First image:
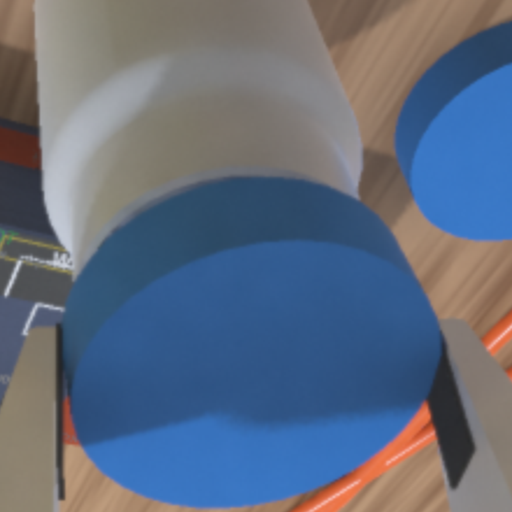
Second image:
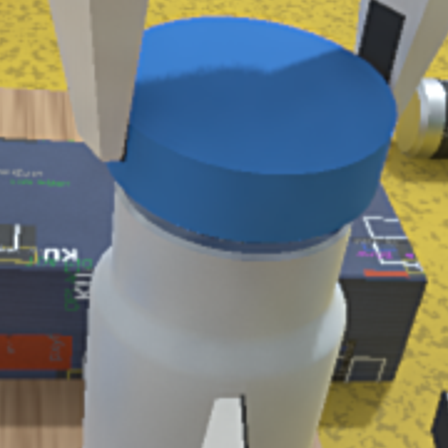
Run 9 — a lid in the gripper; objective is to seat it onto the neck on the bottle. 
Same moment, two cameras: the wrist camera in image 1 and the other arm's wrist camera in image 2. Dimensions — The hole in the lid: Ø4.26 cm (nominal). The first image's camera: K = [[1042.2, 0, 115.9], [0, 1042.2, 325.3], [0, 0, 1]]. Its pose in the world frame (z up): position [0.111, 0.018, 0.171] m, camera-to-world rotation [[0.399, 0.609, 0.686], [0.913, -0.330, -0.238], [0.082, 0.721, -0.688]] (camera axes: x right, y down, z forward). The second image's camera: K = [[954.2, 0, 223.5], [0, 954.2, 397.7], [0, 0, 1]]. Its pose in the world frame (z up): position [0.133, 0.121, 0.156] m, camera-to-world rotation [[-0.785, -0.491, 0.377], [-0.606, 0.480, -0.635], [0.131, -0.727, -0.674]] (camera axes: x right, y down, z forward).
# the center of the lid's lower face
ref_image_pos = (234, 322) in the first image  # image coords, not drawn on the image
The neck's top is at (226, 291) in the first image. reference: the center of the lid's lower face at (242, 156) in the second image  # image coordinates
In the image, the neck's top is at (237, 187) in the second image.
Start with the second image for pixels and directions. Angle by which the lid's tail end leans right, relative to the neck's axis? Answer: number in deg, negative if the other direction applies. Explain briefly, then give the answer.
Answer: Leading end at (242, 156)
10 mm back along its center line: (250, 102)
If it were straight, that would be at (251, 99)
The difference has a component of 0.1 px left
At about 6.34 px/mm, that's 0.1 / 6.34 = 0.0 mm
Its tail end leans asin(0.0 / 10) = 0° that way
Final answer: 0
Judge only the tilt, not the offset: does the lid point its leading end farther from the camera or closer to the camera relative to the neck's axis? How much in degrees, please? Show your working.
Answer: Leading end at (242, 156)
10 mm back along its center line: (250, 102)
If it were straight, that would be at (251, 99)
The difference has a component of 2.4 px closer to the camera
At about 2.81 px/mm, that's 2.4 / 2.81 = 0.9 mm
Its tail end leans asin(0.9 / 10) = 5° that way, so its leading end points farther from the camera
Final answer: Farther, 5 deg
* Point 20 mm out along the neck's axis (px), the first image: (252, 406)
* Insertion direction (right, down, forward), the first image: [-0.08, -0.72, 0.69]
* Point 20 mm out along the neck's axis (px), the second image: (255, 74)
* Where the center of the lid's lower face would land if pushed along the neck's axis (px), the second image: (237, 187)
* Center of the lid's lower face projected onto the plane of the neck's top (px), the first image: (227, 290)
